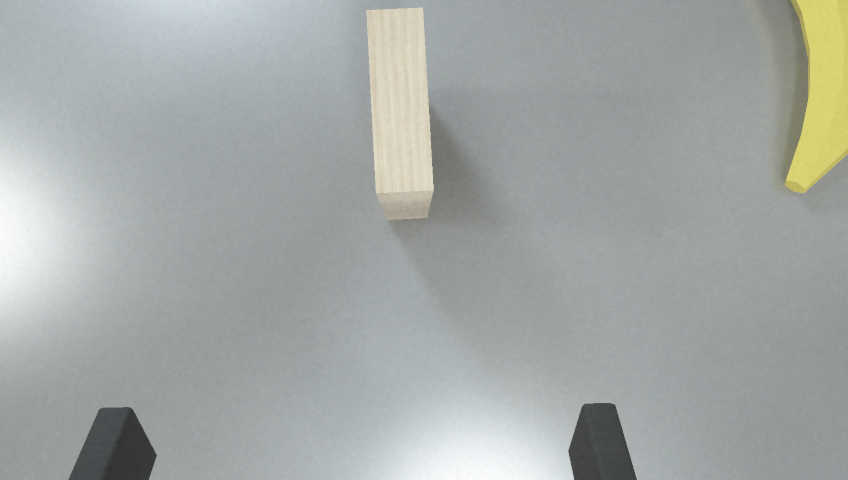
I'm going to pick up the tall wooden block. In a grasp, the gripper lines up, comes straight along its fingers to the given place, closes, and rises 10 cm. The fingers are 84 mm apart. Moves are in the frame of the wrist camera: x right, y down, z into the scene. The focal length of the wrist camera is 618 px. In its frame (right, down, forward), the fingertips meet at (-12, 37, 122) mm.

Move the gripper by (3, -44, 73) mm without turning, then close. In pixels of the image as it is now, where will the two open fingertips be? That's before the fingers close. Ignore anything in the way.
(261, 217) and (529, 217)

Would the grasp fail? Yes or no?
Yes
